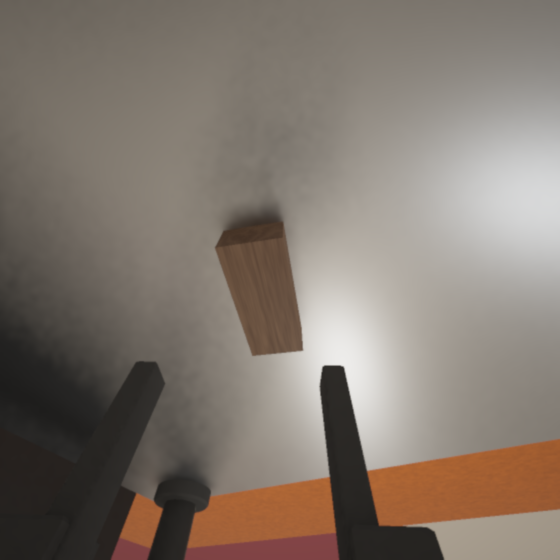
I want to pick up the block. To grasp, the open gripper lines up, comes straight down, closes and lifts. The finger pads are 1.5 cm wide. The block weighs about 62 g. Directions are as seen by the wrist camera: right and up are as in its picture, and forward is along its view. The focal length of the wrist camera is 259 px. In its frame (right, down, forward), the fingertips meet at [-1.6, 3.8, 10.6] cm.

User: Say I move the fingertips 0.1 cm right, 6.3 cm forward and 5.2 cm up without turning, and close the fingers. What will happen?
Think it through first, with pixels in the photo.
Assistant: Open fingertips: [206, 258] and [306, 259]
Their height above the table: 1.6 cm
Way in: clear.
The fingers overlap it by 0.9 cm from their tips.
Width at the pads: 4.3 cm
Once gripped, the pads press on it about 10° from head-on.
Weight: about 62 g
Center of mass: [266, 295], 3.3 cm horizontally from the middle of where it's gripped
The pads can hold that.
Answer: It's held firmly, and lifts cleanly.
